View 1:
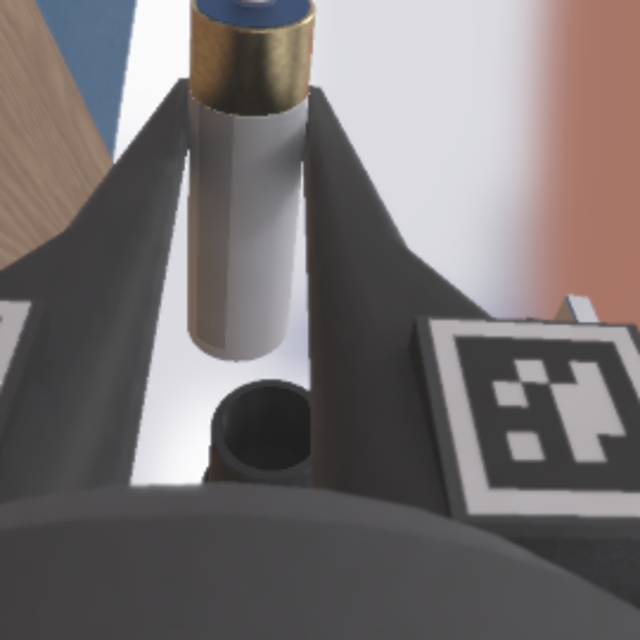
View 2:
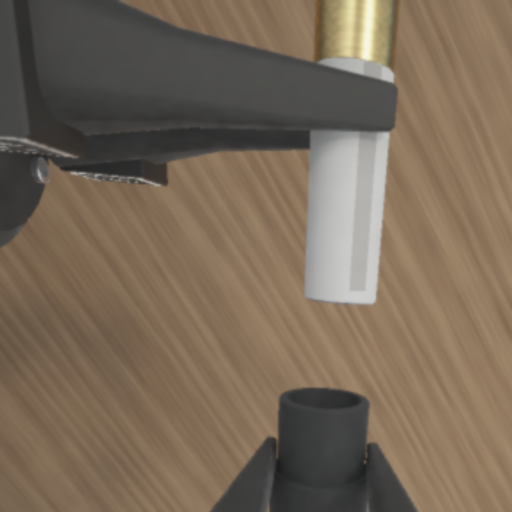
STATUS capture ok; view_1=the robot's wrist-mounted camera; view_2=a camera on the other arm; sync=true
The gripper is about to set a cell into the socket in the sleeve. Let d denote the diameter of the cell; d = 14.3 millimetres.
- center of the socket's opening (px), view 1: [271, 426]
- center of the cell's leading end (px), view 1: [238, 324]
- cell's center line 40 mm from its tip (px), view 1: [249, 78]
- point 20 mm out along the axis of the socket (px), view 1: [279, 330]
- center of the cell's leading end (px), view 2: [339, 300]
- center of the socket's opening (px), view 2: [324, 398]
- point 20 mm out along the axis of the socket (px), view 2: [330, 296]
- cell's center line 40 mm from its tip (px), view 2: [354, 66]
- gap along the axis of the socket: 18.9 mm
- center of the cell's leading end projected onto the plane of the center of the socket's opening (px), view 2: [334, 391]
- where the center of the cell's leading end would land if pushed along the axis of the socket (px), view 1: [233, 414]
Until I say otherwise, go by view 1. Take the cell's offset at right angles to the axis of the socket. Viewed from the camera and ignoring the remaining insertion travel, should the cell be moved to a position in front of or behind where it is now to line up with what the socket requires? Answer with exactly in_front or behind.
in_front
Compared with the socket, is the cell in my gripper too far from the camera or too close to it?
It's too far from the camera.
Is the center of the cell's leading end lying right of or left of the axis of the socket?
left
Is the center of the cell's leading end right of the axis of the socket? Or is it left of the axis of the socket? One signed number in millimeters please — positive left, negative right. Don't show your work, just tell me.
5.8
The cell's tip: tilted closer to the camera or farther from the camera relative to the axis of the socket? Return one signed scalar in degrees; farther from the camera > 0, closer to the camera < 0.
0
